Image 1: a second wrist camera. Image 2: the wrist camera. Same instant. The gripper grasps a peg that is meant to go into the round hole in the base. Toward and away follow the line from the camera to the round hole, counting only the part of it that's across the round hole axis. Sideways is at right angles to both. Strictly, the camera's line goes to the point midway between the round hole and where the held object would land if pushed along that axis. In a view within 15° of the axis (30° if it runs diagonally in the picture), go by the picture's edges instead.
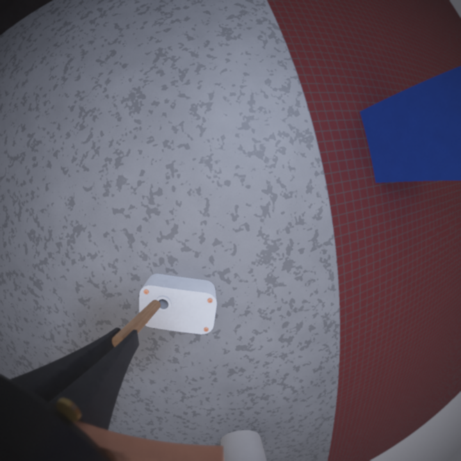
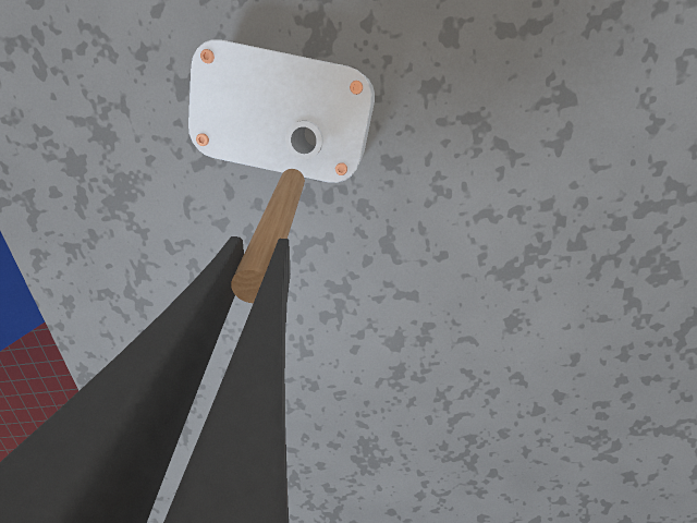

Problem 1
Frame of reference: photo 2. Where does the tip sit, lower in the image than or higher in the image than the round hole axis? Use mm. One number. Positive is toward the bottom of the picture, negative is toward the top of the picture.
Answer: 9.2
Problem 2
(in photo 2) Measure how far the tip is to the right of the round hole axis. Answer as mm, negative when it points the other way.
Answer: 0.3
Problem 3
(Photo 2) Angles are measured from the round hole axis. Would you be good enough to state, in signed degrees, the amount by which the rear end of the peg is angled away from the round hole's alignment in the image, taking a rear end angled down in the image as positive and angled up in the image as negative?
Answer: +8°
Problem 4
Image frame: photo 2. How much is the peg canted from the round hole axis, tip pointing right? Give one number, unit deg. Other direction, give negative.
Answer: -4
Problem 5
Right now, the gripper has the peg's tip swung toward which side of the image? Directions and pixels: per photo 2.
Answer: Left
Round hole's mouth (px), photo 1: [163, 304]
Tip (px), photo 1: [155, 304]
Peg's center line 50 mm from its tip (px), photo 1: [124, 337]
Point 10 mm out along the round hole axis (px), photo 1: [160, 310]
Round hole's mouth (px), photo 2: [303, 140]
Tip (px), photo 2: [292, 180]
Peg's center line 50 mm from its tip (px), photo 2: [258, 268]
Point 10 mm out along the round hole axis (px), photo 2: [297, 143]
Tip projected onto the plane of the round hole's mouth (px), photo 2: [305, 169]
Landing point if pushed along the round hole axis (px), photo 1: [160, 292]
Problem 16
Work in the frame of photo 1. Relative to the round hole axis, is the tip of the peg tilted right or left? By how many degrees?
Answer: Right, 8 deg
